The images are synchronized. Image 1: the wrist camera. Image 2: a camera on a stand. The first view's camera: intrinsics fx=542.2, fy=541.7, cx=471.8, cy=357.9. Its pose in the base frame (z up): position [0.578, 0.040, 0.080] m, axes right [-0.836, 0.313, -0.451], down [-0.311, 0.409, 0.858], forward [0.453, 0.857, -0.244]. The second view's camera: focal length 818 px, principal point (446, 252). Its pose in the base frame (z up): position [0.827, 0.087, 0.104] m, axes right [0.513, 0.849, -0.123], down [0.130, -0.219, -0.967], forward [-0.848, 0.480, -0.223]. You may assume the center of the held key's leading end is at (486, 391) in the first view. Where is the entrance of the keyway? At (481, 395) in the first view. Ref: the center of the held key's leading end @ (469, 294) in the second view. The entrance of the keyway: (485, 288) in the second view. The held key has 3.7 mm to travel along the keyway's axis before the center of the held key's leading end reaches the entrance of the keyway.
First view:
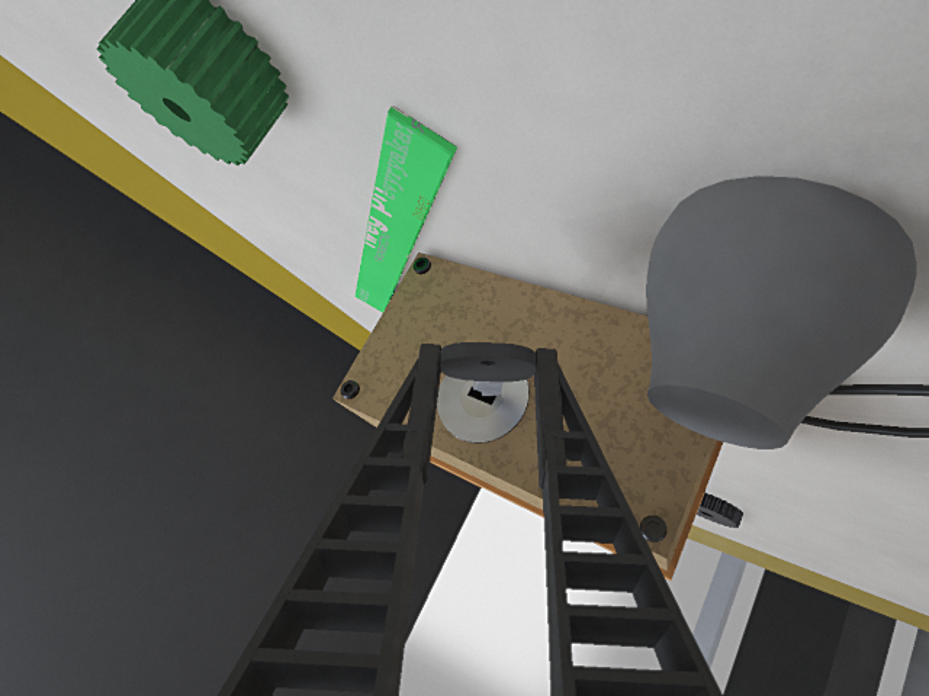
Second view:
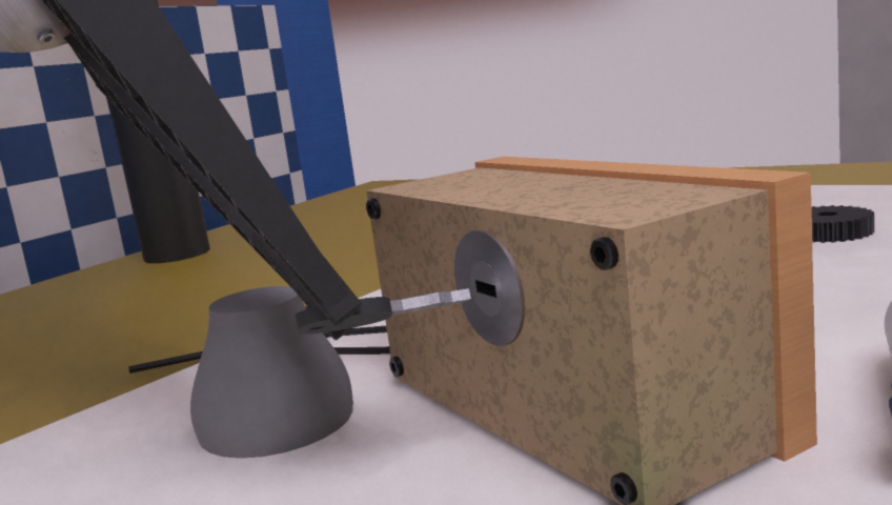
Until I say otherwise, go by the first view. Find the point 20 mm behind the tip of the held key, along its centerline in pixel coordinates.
(487, 376)

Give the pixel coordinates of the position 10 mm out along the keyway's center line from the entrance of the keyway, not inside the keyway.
(472, 384)

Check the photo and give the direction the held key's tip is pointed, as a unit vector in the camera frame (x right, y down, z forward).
[0.02, 0.28, 0.96]

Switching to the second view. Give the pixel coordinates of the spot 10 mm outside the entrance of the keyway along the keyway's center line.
(453, 298)

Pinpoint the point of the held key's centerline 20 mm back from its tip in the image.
(394, 307)

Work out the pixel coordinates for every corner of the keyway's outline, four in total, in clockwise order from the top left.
(475, 279), (495, 285), (497, 298), (476, 291)

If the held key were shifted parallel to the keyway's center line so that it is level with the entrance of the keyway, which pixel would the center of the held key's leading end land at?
(480, 291)

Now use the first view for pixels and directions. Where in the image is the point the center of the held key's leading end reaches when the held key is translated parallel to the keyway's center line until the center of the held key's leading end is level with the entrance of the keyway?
(490, 395)

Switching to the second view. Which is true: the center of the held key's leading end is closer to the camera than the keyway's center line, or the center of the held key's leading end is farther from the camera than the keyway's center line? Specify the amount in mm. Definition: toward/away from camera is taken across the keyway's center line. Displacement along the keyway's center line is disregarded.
2.8 mm farther

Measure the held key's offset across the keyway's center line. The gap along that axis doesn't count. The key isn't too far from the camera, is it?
Yes, it is.

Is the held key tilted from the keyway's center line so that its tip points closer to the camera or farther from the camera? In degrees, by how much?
19° closer

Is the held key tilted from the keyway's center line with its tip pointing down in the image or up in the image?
Down

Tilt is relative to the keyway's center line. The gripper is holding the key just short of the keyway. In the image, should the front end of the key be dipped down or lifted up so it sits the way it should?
up

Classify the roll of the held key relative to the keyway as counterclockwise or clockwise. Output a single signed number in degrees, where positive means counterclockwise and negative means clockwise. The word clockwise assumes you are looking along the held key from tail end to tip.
24

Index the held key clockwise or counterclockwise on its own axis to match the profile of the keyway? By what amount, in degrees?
24° clockwise

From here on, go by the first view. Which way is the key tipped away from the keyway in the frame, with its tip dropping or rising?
rising

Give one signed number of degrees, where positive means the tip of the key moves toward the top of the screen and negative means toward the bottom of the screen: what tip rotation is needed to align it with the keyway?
-9

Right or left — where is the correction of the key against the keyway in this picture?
Left

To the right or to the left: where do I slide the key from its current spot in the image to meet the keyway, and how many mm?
To the left, 2.8 mm
